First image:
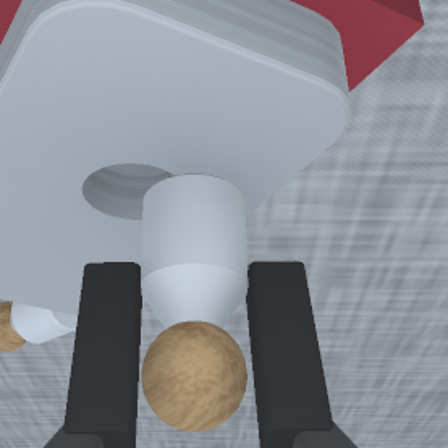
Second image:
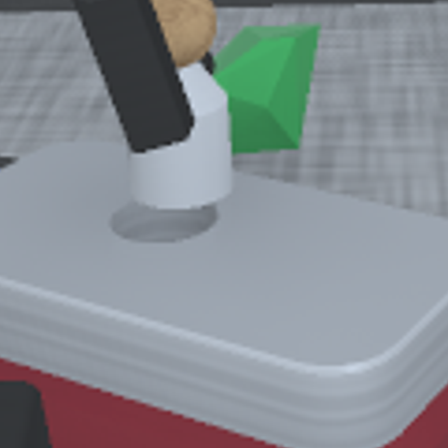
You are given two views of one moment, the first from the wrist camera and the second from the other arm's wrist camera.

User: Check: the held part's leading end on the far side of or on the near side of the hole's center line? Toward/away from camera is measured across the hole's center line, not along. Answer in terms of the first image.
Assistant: far side
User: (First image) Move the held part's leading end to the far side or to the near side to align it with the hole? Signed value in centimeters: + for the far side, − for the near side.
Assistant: -0.1
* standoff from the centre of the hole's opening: 0.0 cm
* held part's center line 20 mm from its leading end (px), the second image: (173, 75)
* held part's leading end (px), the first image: (193, 200)
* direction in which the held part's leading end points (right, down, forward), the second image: [0.02, 0.93, 0.38]
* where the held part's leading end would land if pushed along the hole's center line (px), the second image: (182, 191)
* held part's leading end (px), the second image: (182, 190)
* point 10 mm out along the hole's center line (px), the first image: (130, 248)
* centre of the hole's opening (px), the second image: (164, 218)
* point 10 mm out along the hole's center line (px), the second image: (159, 160)
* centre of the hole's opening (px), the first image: (134, 193)
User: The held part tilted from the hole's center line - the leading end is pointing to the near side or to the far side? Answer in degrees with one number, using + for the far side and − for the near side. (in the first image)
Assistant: 0.0
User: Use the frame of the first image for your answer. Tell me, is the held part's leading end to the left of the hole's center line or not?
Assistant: no
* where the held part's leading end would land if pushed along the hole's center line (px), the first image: (193, 199)
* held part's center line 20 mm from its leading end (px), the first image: (194, 316)
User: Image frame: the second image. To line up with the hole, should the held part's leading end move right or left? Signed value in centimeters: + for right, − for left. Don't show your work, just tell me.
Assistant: -0.3
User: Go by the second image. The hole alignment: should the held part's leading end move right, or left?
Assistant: left
